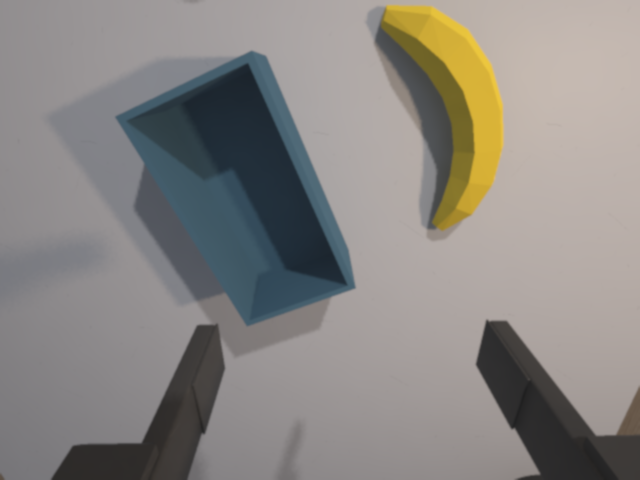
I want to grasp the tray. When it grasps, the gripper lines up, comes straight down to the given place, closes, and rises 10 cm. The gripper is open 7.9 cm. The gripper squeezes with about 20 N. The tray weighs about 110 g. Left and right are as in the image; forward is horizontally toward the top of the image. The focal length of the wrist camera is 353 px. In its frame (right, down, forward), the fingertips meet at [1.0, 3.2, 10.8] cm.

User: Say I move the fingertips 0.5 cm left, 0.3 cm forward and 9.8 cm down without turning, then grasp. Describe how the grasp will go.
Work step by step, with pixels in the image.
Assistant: Open fingertips: [255, 218] and [397, 216]
Their height above the table: 6.6 cm
Way in: clear.
Between the pads: nothing. They close 1.0 cm short of it.
Answer: The fingers miss it, and close on air.
